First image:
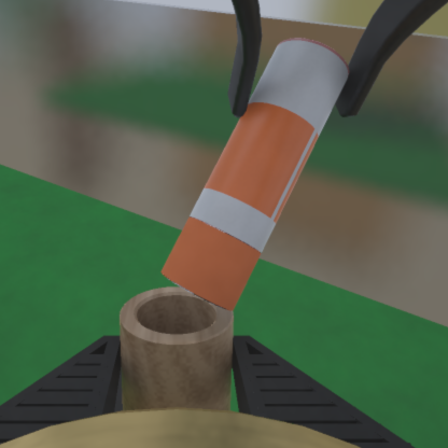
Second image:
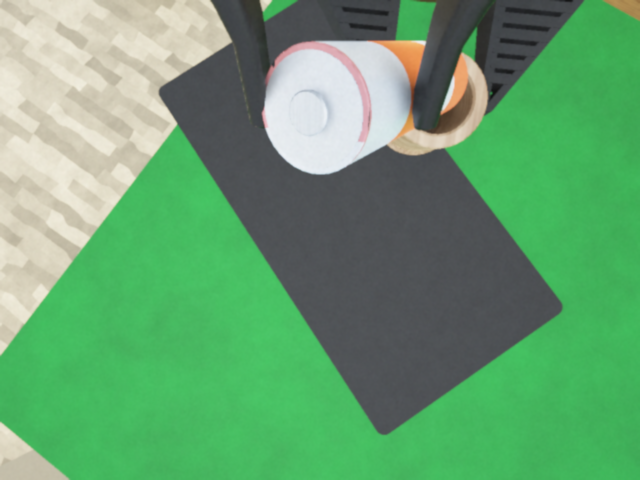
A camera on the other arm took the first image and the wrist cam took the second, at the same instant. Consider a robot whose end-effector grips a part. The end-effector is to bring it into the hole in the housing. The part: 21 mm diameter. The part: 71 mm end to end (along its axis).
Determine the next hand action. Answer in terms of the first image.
Swing the part's tail end 26.9 deg left and 19.1 deg toward the camera, pivoting on its tip. Shift the part 5.2 mm left and 3.9 mm away from the camera. Then slide it straight in.
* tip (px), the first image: (196, 291)
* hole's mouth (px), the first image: (176, 310)
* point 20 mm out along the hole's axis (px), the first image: (176, 241)
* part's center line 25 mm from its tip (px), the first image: (238, 206)
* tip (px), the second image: (431, 79)
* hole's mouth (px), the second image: (439, 99)
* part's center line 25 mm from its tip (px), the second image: (403, 87)
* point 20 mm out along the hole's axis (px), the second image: (459, 87)
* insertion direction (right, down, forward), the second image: [0.02, -0.20, 0.98]
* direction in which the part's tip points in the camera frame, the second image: [0.50, -0.39, 0.77]
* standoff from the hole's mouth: 7.7 mm
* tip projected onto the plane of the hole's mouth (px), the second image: (425, 84)
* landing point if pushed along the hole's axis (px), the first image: (195, 318)
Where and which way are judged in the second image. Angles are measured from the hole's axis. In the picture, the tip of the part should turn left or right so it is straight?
left
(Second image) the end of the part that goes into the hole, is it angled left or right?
right
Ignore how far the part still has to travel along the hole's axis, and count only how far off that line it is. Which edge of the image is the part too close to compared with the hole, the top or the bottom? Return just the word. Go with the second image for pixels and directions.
top
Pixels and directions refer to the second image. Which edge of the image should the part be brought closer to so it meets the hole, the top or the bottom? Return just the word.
bottom
